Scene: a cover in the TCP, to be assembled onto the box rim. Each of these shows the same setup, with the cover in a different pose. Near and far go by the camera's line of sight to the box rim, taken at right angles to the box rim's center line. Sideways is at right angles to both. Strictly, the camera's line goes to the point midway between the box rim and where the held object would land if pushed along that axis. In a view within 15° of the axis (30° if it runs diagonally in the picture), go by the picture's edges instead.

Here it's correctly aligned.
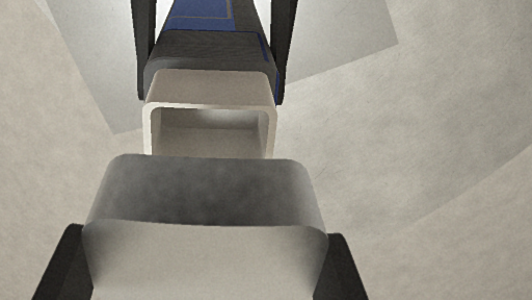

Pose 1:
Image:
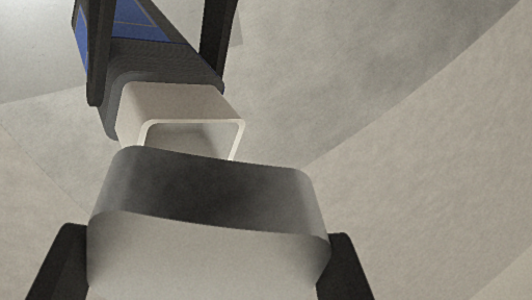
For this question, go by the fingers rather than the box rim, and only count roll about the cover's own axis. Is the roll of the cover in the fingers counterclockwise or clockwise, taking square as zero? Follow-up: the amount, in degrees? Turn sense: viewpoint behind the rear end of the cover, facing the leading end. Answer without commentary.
Clockwise, 9 deg
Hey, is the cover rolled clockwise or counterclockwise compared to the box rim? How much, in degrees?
Counterclockwise, 5 deg
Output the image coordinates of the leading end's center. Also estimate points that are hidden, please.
(206, 208)
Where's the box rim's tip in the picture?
(190, 147)
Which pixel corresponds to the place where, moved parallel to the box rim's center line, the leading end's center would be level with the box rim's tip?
(152, 113)

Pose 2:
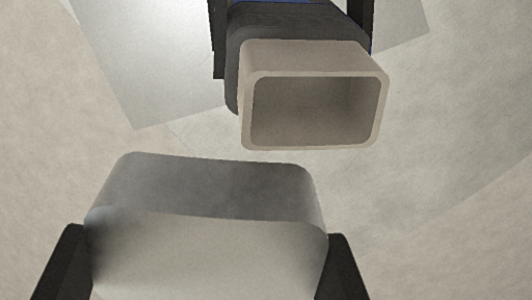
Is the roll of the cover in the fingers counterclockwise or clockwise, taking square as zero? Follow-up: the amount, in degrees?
Clockwise, 1 deg
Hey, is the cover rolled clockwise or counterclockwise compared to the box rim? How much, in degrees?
Clockwise, 1 deg
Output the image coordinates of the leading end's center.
(210, 212)
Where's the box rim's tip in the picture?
(316, 113)
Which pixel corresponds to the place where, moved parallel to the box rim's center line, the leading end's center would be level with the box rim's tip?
(211, 162)

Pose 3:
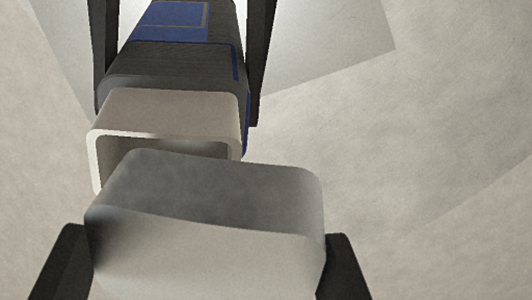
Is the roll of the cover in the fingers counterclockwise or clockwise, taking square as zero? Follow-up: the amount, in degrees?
0 deg
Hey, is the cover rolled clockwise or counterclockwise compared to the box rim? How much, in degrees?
0 deg
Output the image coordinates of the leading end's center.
(217, 209)
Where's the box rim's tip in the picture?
(163, 172)
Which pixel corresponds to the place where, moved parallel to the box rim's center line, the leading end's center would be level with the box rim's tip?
(217, 179)

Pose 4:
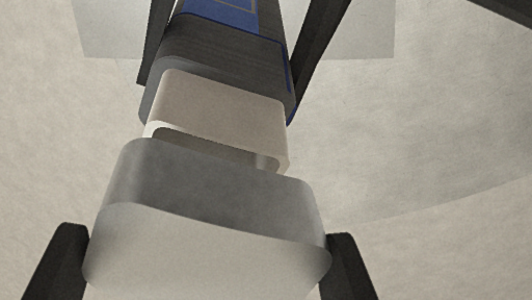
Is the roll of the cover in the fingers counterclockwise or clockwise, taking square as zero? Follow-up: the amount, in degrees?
Clockwise, 18 deg
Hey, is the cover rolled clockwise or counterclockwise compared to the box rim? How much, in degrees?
Clockwise, 1 deg
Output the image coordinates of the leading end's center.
(206, 208)
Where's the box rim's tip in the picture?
(208, 169)
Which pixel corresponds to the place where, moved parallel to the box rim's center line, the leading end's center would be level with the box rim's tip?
(211, 160)

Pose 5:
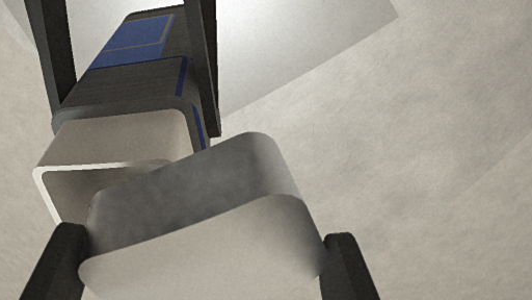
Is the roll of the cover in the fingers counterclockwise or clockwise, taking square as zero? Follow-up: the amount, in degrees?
Counterclockwise, 26 deg
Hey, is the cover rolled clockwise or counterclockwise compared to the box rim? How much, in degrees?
Counterclockwise, 14 deg
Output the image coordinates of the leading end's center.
(197, 208)
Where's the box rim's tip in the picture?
(110, 200)
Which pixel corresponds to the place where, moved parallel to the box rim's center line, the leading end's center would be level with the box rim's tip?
(198, 193)

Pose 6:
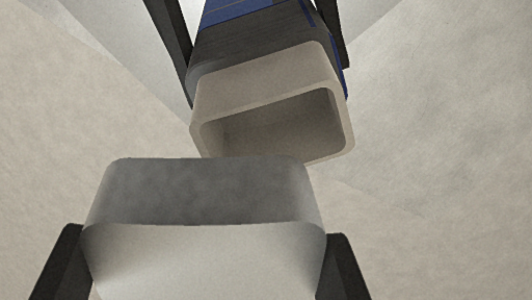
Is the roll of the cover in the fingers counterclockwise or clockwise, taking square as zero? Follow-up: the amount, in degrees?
Counterclockwise, 4 deg
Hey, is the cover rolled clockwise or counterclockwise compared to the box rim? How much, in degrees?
Clockwise, 18 deg
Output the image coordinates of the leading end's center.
(206, 208)
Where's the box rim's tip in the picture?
(274, 139)
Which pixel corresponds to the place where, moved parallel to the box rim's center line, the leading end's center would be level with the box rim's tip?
(210, 167)

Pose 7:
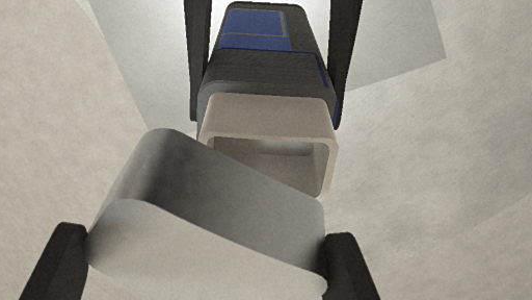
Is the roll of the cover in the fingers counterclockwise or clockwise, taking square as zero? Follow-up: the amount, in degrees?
Clockwise, 27 deg
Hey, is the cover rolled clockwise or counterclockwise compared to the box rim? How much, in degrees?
Clockwise, 28 deg
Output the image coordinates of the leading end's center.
(215, 205)
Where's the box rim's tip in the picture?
(265, 170)
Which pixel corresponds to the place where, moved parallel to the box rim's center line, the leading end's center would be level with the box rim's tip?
(224, 151)
